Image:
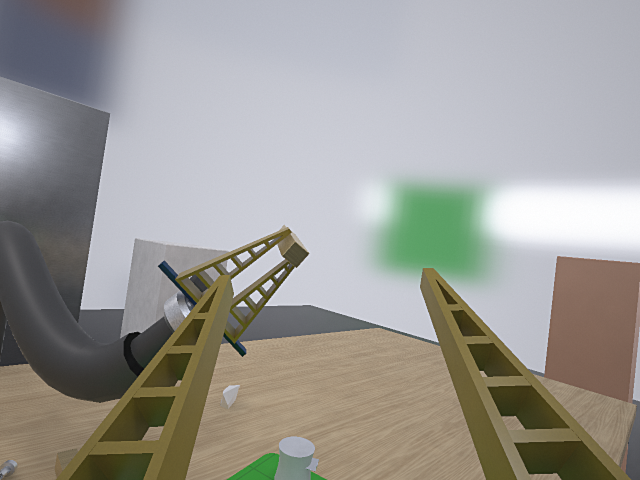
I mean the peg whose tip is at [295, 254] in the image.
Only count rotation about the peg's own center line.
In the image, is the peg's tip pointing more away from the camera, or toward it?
Toward
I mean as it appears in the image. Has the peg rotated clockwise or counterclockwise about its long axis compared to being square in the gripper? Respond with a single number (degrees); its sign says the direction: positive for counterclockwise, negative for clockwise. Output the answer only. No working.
11.3
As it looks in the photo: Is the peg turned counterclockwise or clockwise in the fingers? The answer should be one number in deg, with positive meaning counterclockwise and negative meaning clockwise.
11.3
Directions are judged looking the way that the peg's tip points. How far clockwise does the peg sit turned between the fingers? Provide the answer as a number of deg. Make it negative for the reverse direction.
11.3
